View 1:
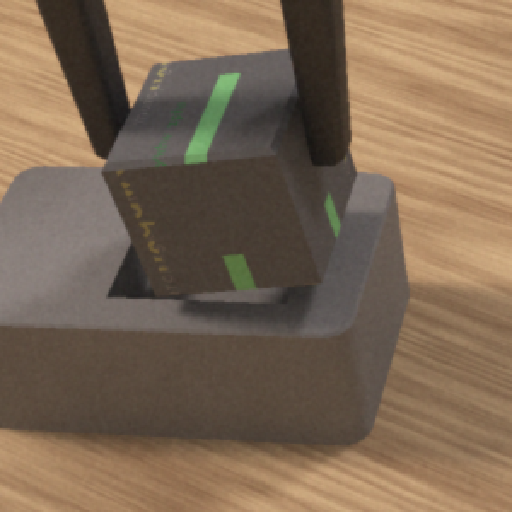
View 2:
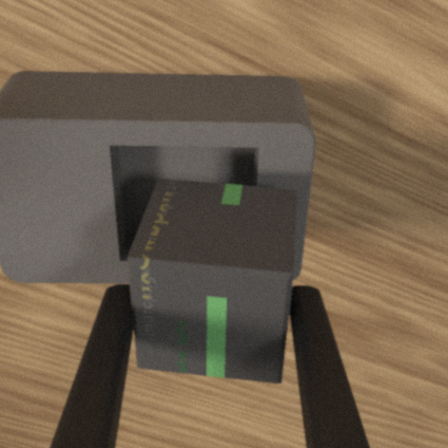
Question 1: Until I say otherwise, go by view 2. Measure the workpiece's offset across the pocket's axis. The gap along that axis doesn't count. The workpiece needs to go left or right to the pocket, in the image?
Left

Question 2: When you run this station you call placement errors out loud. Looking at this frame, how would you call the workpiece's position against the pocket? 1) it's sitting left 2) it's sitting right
2

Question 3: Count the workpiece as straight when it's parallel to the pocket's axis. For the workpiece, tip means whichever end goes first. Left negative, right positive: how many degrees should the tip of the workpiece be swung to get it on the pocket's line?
-7°

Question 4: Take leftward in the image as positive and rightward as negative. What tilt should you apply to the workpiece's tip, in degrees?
7°

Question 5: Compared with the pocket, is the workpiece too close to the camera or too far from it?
Too far

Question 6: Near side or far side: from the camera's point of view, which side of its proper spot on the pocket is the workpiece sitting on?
Far side
